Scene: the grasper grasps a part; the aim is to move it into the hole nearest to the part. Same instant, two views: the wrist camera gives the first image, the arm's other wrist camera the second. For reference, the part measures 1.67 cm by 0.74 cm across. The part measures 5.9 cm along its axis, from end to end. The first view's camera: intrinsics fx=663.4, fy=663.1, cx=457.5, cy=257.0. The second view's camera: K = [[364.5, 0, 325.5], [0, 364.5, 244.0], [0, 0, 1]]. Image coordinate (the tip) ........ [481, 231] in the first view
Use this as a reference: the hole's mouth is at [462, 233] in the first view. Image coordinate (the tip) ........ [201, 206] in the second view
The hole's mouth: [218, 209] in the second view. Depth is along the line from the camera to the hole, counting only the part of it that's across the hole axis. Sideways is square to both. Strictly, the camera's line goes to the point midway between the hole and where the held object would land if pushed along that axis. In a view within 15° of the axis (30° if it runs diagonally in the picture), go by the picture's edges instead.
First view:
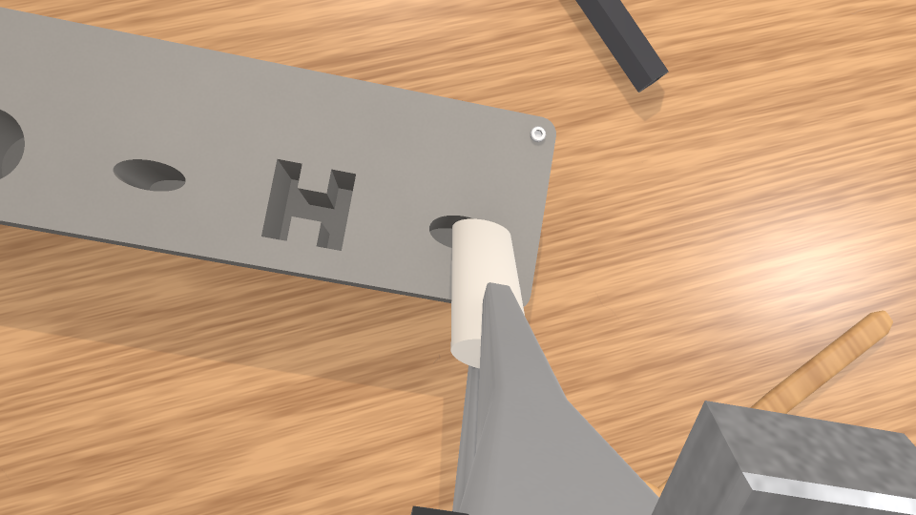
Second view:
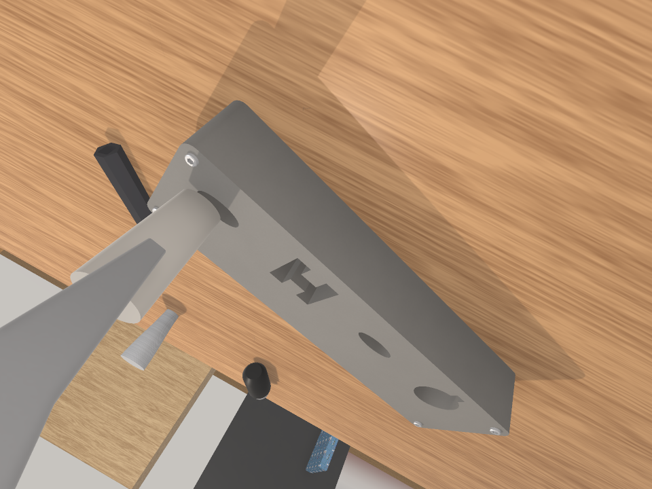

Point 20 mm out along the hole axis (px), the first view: [471, 223]
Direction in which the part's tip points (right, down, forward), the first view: [0.00, -0.45, 0.89]
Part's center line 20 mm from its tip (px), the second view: [179, 227]
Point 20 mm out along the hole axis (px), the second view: [183, 247]
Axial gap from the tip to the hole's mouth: 3.0 mm
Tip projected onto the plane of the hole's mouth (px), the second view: [206, 201]
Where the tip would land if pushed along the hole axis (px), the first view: [480, 233]

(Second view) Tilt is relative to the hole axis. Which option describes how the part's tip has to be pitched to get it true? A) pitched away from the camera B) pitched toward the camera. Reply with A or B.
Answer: B

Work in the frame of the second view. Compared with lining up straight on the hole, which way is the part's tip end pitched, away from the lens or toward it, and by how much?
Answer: Away from the lens, 32°

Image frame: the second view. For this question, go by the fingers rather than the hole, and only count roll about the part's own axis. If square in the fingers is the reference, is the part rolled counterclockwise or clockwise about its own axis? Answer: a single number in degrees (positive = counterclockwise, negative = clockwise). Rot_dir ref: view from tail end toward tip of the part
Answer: 0

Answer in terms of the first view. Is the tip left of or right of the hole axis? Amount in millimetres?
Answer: 5.1 mm right

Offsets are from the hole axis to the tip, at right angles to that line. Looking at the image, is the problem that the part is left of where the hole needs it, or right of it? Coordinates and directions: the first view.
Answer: It's right of it.
